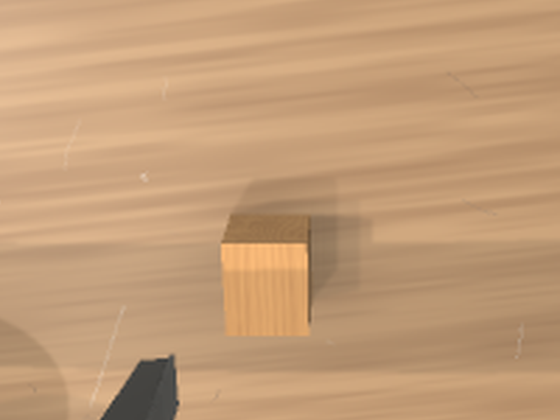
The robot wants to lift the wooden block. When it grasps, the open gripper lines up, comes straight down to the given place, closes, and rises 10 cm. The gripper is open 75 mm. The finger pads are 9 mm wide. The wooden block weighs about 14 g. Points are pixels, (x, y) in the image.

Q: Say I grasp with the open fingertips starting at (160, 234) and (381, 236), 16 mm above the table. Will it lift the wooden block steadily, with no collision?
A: Yes
